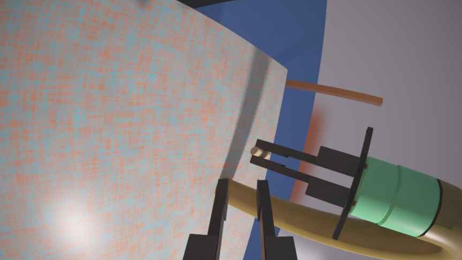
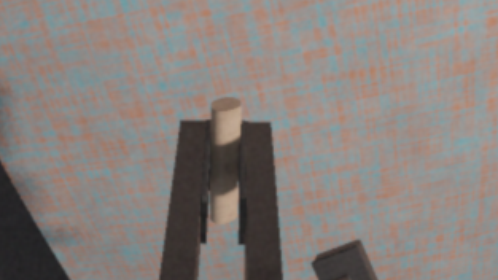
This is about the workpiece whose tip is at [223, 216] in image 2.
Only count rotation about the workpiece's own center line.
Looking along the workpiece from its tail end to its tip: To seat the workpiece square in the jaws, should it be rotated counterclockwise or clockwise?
clockwise
